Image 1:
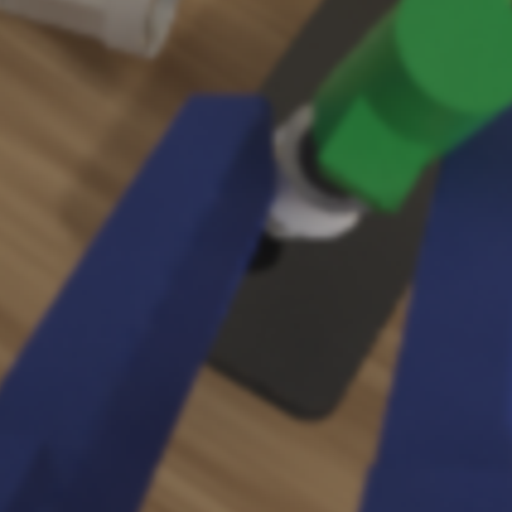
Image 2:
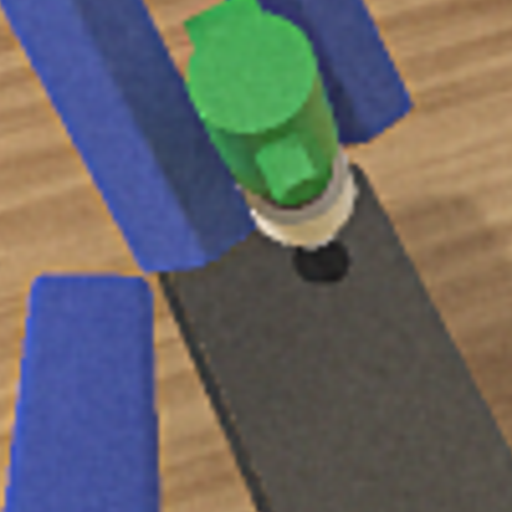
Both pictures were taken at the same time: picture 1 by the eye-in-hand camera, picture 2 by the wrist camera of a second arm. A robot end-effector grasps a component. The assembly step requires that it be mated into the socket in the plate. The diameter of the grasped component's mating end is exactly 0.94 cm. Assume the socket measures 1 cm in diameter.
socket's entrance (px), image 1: (252, 244)
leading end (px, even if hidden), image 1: (282, 208)
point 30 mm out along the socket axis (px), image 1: (253, 182)
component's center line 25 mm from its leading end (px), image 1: (340, 155)
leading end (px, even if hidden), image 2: (312, 220)
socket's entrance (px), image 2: (321, 260)
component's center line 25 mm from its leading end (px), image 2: (291, 170)
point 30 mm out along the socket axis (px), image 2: (334, 168)
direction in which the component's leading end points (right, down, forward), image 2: [0.25, 0.29, 0.93]
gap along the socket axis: 19.4 mm
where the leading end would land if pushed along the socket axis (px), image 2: (305, 277)
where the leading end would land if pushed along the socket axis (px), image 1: (279, 246)
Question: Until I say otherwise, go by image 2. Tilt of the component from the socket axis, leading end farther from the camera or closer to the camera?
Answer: farther
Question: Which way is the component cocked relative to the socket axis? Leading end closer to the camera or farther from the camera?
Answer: farther
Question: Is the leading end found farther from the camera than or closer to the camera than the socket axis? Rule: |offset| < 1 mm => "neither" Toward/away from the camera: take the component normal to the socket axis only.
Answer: closer
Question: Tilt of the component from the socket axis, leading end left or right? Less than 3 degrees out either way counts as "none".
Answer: right
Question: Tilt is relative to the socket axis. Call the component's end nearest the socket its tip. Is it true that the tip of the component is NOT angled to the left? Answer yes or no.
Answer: yes
